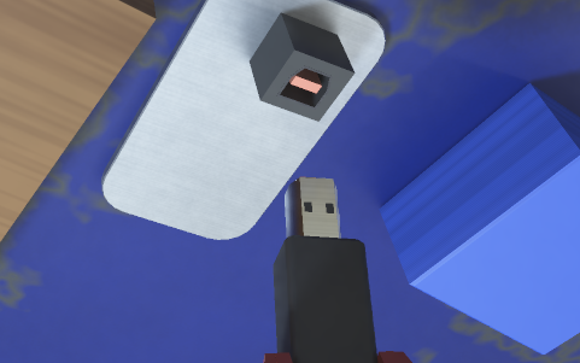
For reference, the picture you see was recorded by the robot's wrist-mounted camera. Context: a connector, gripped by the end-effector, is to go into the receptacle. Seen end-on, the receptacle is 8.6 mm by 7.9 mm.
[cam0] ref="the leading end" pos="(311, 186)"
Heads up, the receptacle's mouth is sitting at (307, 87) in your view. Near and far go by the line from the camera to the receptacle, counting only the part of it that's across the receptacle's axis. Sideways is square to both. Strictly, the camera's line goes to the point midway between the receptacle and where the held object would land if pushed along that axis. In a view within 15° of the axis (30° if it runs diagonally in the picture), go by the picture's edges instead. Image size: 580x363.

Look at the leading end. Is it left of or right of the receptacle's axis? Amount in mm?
5.1 mm left
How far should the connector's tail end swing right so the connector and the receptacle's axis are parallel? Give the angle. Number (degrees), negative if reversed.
12
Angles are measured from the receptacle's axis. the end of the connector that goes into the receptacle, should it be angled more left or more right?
left
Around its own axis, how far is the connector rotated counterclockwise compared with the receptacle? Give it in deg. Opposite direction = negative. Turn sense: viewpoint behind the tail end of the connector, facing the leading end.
23
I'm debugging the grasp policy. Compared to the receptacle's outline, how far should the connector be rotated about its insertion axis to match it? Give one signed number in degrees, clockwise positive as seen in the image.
23°
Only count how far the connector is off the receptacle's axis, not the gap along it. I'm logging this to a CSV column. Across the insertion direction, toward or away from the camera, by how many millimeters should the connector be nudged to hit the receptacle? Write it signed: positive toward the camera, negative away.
-7.9
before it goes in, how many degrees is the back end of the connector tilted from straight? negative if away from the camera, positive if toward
-18°
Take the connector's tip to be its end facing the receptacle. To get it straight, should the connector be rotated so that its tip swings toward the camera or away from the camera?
Away from the camera
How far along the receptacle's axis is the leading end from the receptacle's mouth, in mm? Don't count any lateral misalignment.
37.1 mm
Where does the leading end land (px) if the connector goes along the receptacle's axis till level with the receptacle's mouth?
(273, 66)
